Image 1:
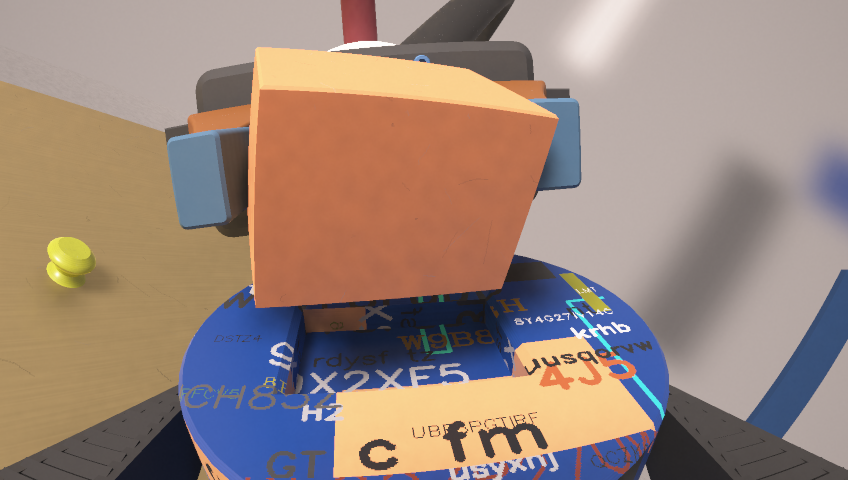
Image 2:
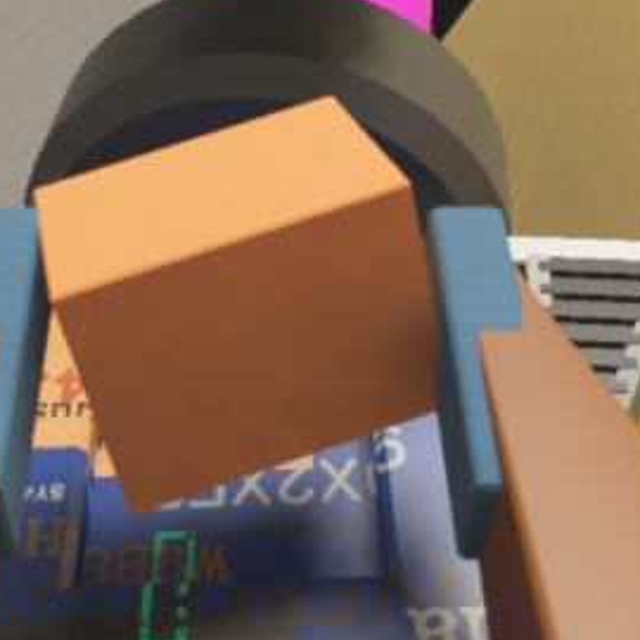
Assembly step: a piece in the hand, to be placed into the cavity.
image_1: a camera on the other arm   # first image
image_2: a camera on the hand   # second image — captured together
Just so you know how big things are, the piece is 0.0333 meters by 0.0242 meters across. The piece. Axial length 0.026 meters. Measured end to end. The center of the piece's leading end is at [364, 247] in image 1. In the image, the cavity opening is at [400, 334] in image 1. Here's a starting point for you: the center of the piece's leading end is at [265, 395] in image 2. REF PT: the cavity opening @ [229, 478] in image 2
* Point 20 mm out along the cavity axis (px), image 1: [397, 213]
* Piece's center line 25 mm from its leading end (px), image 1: [393, 77]
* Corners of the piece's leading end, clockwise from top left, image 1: [247, 209], [436, 207], [500, 290], [255, 310]
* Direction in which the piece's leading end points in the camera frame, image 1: [-0.20, 0.84, 0.50]
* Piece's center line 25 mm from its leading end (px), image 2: [207, 192]
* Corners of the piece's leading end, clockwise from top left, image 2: [103, 384], [375, 294], [453, 408], [132, 518]
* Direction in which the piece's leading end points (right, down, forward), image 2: [0.24, 0.85, 0.47]
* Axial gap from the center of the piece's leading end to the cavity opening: 14.9 mm
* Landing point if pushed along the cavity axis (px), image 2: [271, 479]
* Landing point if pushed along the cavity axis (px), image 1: [370, 335]

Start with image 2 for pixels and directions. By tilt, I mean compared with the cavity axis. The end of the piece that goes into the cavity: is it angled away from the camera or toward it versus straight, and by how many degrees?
Toward the camera, 13.4°

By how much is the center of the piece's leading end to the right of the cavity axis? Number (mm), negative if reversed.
4.8

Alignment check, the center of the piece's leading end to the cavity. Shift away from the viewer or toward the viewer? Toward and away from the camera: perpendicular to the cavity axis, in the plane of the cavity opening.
Away

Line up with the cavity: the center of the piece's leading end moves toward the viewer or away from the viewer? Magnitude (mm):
Away, 0.8 mm

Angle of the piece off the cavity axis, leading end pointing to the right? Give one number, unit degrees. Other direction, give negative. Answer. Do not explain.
9.0

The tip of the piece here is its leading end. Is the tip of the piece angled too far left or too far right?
Too far right

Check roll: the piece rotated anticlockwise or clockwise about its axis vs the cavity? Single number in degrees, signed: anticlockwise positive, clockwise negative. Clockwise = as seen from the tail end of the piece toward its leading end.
14.9

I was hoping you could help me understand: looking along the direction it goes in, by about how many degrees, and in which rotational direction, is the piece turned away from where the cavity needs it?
14.9° counterclockwise

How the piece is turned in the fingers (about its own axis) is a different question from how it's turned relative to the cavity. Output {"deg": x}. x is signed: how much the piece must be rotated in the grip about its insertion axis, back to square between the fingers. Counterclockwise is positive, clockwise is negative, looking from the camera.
{"deg": -12.8}
